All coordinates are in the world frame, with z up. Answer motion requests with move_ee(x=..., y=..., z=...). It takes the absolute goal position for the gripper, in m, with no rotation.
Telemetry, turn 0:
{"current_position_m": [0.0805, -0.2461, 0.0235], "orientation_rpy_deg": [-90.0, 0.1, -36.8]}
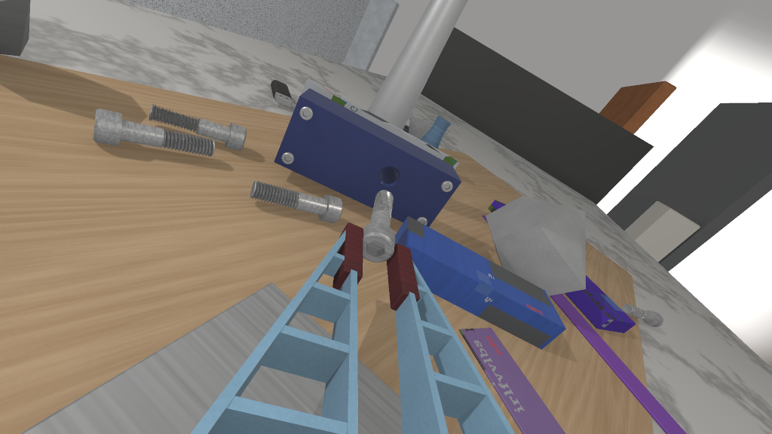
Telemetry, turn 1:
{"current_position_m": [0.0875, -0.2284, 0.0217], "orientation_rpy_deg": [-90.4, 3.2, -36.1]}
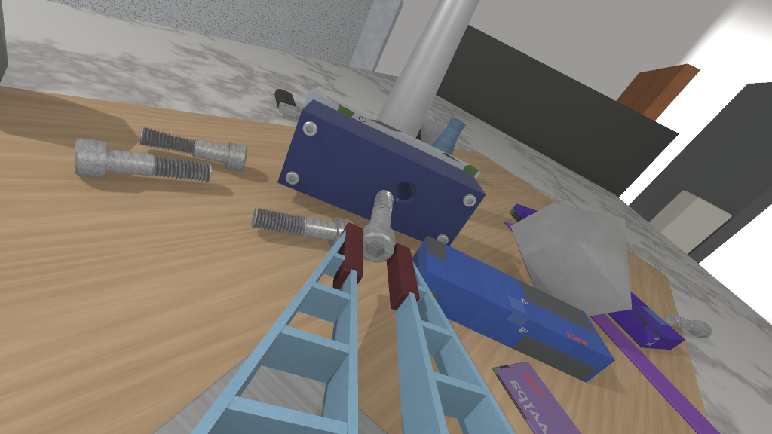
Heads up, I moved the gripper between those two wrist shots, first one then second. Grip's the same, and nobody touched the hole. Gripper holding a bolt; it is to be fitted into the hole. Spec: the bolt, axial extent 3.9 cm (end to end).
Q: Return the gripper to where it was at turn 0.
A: move_ee(x=0.0805, y=-0.2461, z=0.0235)
